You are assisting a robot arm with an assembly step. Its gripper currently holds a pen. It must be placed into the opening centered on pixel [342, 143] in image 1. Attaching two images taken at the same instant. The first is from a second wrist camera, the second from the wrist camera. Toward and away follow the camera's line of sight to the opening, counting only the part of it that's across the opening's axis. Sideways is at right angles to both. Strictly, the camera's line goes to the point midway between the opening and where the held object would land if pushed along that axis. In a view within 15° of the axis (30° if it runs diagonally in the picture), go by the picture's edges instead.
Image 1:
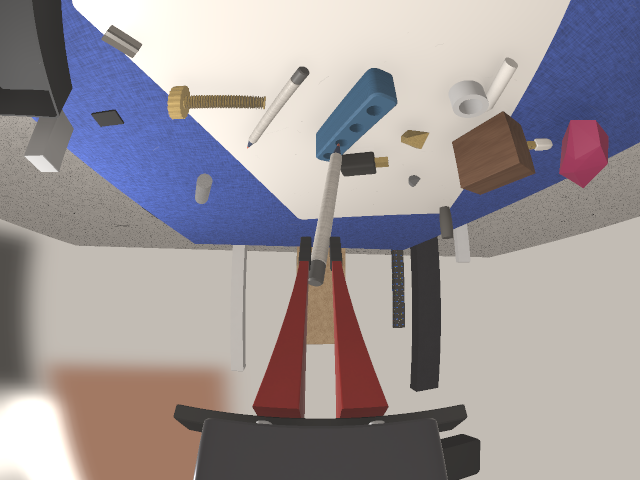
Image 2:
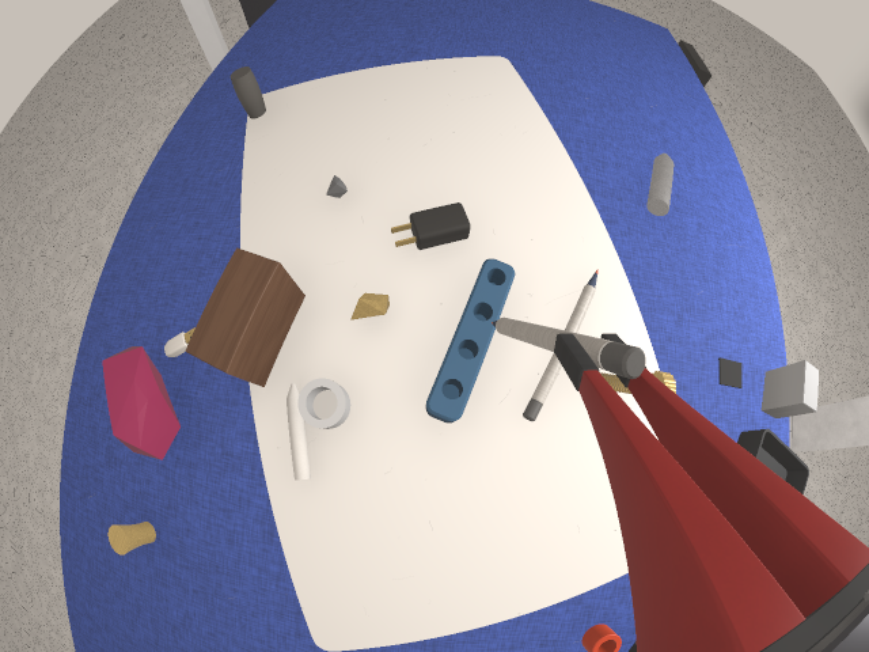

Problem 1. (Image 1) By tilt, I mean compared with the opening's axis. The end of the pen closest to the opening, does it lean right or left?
It leans right.
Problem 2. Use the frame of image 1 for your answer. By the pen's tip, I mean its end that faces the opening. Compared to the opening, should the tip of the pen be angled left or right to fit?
Left.
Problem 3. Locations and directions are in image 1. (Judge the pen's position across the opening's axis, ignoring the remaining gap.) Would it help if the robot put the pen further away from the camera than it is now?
Yes
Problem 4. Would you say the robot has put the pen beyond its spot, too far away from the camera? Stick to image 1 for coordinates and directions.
No
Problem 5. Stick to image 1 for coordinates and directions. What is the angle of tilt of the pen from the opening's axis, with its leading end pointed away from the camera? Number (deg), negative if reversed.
23
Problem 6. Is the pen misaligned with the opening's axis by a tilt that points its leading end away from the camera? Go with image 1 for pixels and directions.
Yes
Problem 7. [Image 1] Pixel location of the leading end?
[338, 143]
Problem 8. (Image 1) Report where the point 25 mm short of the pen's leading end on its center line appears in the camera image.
[335, 161]
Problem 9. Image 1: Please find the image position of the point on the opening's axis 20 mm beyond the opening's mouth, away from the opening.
[342, 161]
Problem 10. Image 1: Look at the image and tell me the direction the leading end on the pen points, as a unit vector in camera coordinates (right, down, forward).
[0.14, -0.83, 0.53]
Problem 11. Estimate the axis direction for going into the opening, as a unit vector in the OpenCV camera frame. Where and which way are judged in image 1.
[0.00, -0.99, 0.17]
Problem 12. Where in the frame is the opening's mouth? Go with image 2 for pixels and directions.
[483, 311]
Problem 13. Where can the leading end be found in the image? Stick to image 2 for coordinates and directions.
[492, 322]
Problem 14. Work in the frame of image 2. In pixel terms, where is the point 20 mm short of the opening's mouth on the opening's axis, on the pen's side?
[488, 300]
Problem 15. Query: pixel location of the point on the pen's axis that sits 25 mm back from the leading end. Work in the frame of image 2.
[506, 326]
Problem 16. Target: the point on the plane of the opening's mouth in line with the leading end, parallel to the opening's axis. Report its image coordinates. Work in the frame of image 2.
[490, 326]
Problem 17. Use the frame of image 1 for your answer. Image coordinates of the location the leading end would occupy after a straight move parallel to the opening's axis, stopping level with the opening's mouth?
[338, 137]
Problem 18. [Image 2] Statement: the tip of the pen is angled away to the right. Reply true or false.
false
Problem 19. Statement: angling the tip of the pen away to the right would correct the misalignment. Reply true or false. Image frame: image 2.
true
